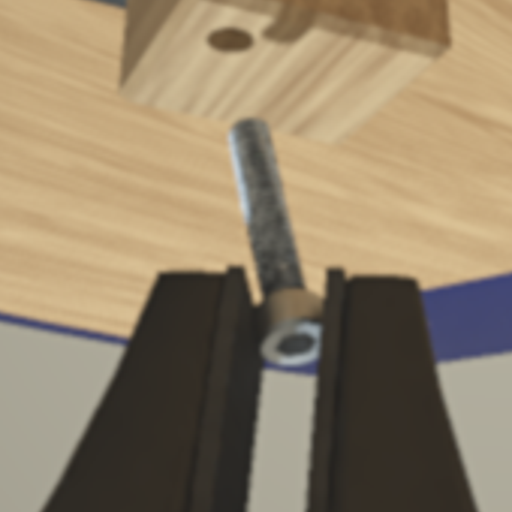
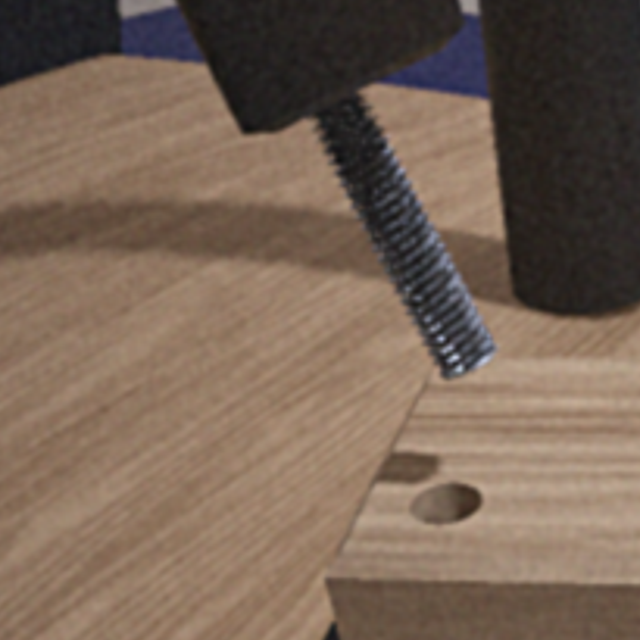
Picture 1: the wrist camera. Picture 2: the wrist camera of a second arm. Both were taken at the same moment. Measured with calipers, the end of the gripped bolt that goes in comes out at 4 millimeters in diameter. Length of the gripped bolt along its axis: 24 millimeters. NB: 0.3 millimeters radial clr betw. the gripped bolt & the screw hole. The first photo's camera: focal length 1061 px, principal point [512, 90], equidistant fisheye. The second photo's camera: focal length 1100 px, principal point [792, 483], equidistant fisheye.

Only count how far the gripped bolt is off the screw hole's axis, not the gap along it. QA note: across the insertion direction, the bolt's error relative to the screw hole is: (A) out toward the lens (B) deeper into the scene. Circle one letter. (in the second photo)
B

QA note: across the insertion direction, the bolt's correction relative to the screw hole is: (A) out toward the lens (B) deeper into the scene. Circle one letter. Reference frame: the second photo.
A

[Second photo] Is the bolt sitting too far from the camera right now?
Yes

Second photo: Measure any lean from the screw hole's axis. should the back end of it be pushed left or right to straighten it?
right

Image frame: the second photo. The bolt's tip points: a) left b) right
b

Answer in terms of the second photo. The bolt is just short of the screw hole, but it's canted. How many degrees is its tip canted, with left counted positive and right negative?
-20°

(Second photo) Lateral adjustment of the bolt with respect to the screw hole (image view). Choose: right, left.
Left

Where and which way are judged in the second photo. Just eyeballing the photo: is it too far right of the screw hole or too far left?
It's too far right.

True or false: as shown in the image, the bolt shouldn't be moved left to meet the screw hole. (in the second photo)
False
